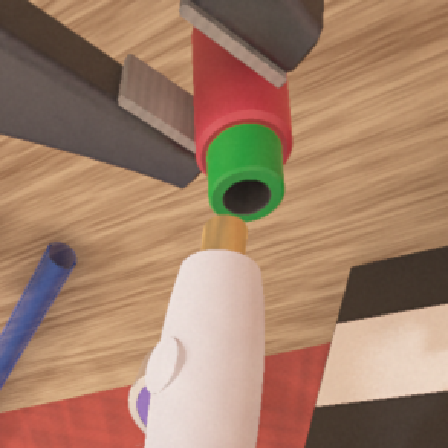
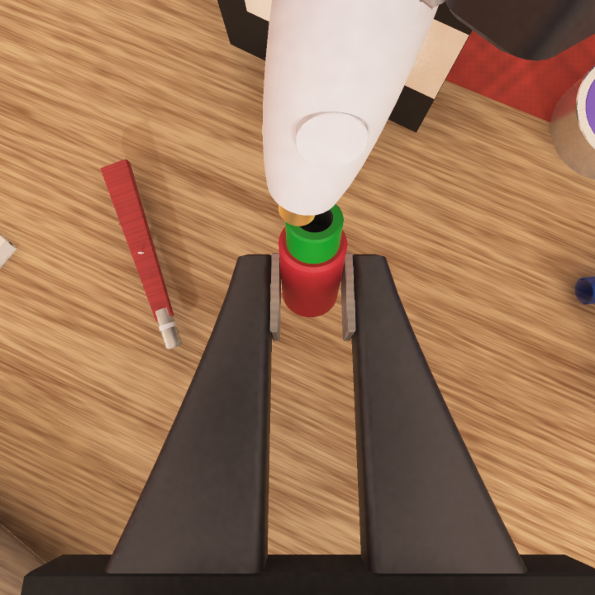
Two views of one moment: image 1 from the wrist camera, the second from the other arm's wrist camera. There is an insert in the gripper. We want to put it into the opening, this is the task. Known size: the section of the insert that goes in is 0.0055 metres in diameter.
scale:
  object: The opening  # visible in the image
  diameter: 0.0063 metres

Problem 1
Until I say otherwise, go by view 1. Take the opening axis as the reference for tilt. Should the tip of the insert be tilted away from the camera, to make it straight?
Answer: Yes

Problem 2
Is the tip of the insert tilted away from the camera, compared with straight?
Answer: No

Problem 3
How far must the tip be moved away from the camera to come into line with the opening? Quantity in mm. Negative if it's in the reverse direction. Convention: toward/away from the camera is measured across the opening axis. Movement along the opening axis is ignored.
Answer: 7

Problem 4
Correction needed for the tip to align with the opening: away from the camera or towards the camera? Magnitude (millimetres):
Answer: 7 mm away

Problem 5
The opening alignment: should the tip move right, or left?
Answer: Right

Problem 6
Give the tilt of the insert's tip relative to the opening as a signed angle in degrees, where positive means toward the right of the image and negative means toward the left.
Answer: +9°

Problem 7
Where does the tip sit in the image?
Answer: x=226, y=228

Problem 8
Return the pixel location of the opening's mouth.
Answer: x=246, y=197

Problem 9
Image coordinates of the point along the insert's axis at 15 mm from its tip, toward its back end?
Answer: x=212, y=340

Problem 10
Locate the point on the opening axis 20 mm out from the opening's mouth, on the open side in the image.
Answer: x=254, y=327

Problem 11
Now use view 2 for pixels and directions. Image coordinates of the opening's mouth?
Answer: x=314, y=217

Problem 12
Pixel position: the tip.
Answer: x=296, y=210

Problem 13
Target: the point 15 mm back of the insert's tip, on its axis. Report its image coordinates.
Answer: x=317, y=132

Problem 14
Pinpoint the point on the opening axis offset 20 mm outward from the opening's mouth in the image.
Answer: x=320, y=121

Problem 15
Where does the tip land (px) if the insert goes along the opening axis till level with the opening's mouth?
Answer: x=296, y=248

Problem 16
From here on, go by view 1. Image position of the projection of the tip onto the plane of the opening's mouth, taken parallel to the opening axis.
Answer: x=222, y=163

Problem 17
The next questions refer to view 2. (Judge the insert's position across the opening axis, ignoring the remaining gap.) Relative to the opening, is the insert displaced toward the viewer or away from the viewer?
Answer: Toward the viewer

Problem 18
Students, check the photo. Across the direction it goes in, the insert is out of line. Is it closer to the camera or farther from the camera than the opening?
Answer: Closer
